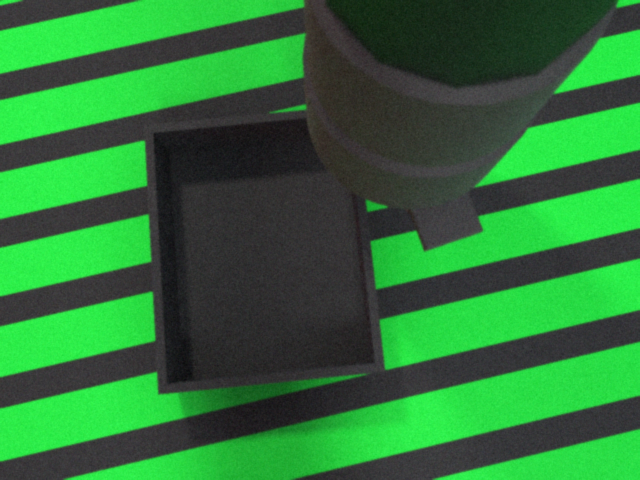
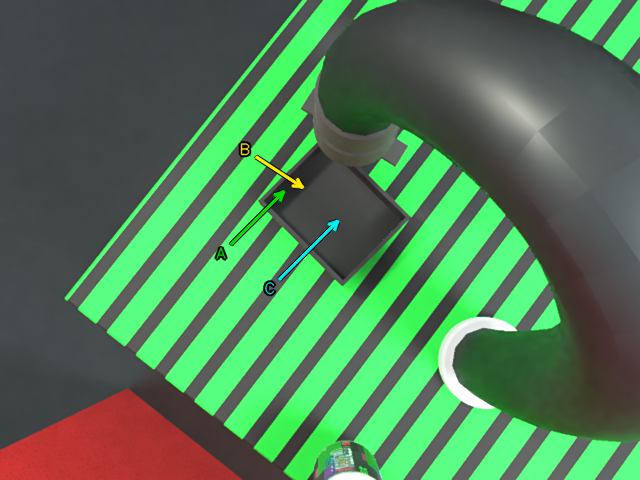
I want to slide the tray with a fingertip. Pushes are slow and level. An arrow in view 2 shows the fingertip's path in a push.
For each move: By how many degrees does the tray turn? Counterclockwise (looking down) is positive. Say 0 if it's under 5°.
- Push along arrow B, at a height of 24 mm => 0
